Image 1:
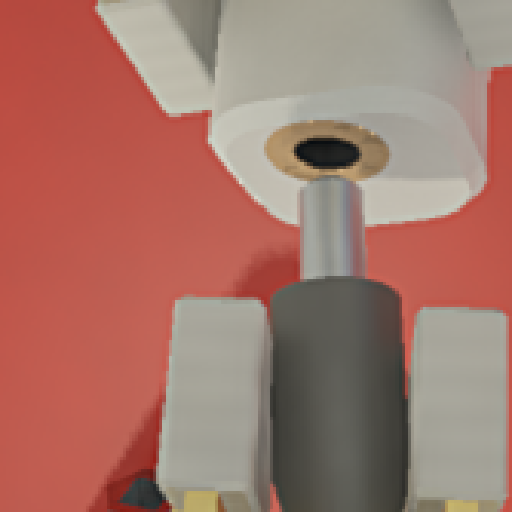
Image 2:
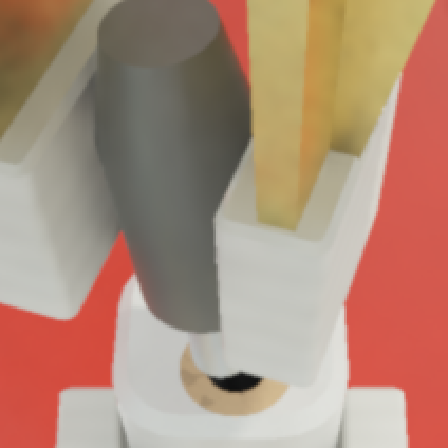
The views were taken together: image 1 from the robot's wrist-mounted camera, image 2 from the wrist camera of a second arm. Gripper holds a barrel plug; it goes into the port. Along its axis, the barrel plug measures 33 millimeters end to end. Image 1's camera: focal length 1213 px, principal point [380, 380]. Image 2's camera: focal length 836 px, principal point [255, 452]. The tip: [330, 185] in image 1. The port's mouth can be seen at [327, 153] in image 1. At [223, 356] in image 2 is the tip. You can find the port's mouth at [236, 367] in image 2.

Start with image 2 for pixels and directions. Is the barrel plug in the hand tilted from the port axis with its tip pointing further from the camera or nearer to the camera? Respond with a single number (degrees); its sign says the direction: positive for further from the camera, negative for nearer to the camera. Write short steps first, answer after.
Tip at [223, 356]
30 mm back along its center line: [167, 72]
If it were straight, that would be at [206, 78]
The difference has a component of 8.6 px further from the camera
At about 11.23 px/mm, that's 8.6 / 11.23 = 0.8 mm
Its back end leans asin(0.8 / 30) = 2° that way, so its tip points nearer to the camera
Answer: -2
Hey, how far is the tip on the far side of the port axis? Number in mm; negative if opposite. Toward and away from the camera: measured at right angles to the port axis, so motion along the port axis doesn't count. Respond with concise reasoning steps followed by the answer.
Image 2: tip at [223, 356], port at [236, 367]
Image 1: tip at [330, 185], port at [327, 153]
Let g be the gap along the axis, d the offset away from image 2's camera, and s the offset to the right in image 2
s ≈ -1.2 mm
In image 2 it looks 1.0 mm out along the axis: 0.55 g + 0.84 d + 0.01 s = 1.0
In image 1 it looks 2.7 mm out along the axis: 0.87 g + 0.45 d + 0.21 s = 2.7
Solving: g = 4.2 mm, d = -1.5 mm
Answer: -1.5
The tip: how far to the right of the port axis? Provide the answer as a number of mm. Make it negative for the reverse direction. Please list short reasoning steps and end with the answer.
Tip at [223, 356], port at [236, 367]
Gap along the axis ≈ 4.2 mm
Pushed straight in, it lands at [224, 381]
Its miss has a component of 12.4 px to the left
Scale that way ≈ 10.29 px/mm
Offset = 12.4 / 10.29 = 1.2 mm
Answer: -1.2
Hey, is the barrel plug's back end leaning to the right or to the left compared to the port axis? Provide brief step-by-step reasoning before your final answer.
Tip at [223, 356]
30 mm back along its center line: [167, 72]
If it were straight, that would be at [206, 78]
The difference has a component of 38.4 px to the left
At about 16.52 px/mm, that's 38.4 / 16.52 = 2.3 mm
Its back end leans asin(2.3 / 30) = 4° that way, so its tip points to the right
Answer: left
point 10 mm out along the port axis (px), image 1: [321, 255]
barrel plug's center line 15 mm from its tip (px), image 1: [336, 348]
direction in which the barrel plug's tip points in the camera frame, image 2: [0.08, 0.48, 0.88]
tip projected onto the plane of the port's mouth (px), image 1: [333, 142]
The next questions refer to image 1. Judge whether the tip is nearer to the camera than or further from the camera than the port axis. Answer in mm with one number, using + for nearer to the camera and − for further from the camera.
1.9
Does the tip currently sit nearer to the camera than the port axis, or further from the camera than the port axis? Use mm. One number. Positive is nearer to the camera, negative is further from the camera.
1.9
